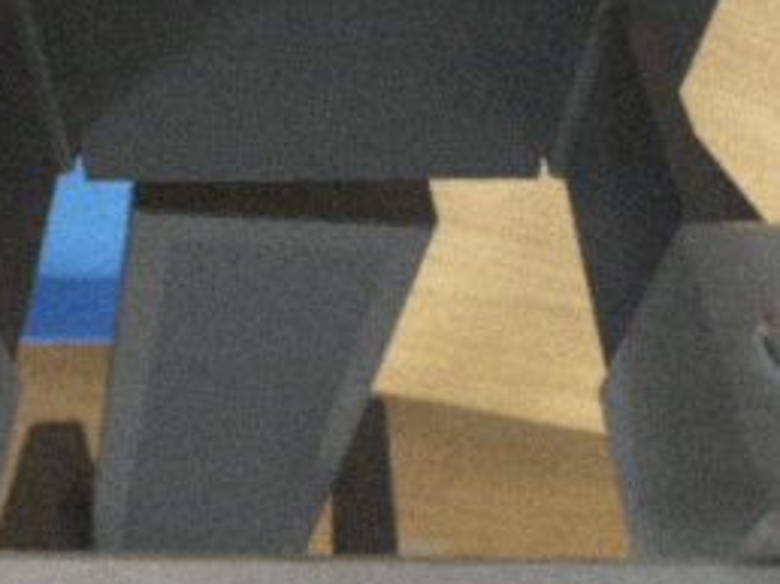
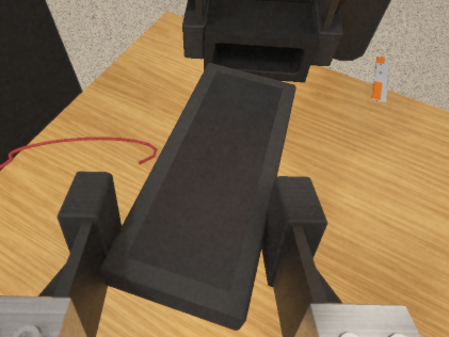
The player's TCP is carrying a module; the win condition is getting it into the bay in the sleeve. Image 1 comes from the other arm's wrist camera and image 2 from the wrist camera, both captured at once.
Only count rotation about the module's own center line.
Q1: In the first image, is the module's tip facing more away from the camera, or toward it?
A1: toward
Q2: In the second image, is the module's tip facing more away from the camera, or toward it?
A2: away
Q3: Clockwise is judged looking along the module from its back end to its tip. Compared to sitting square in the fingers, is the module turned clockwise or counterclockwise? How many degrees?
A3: clockwise, 4°
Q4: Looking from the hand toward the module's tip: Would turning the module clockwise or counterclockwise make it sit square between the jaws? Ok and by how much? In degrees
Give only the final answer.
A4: counterclockwise, 4°
